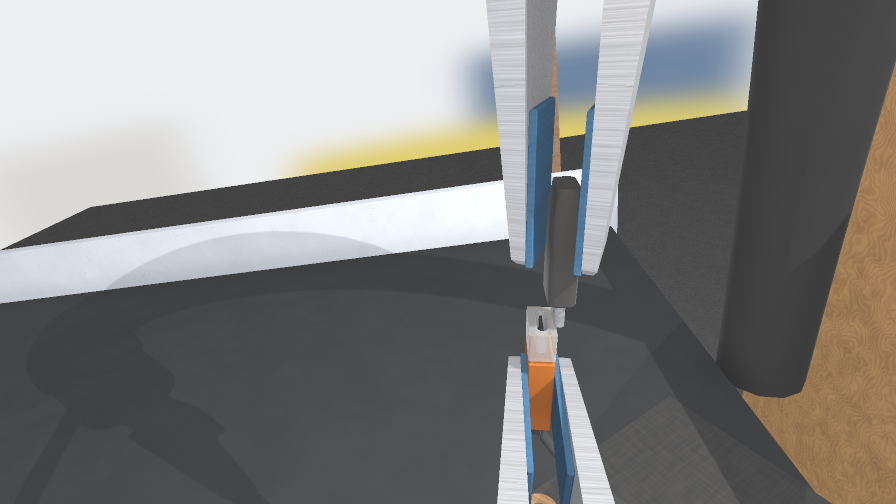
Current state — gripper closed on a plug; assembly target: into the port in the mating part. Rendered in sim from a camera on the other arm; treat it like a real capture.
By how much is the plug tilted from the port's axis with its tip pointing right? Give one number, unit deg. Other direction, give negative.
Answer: 0.6
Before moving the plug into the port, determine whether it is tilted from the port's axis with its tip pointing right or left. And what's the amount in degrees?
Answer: Right, 0.6°
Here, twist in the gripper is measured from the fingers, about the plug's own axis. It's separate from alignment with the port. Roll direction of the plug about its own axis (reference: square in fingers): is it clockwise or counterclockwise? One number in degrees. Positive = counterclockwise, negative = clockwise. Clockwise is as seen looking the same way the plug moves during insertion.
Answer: 19.9
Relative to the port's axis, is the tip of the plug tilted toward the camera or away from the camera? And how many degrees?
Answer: 0.0°
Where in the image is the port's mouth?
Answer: (541, 320)
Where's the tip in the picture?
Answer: (557, 318)
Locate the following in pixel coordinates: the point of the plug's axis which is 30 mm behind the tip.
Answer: (564, 207)
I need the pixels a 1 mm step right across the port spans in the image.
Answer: 4.0
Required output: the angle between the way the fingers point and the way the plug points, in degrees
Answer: 0.0°
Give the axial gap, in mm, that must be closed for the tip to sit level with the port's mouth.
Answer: 1 mm
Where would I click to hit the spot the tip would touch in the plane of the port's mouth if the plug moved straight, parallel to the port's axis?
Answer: (556, 321)
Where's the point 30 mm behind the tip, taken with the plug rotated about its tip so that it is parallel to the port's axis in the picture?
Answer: (566, 207)
